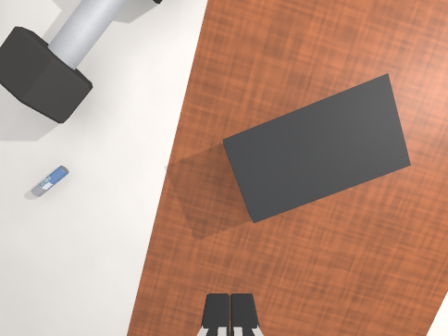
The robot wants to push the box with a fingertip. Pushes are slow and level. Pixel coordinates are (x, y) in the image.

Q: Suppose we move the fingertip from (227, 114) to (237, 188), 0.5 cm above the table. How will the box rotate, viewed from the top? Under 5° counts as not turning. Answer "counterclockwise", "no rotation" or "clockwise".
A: counterclockwise
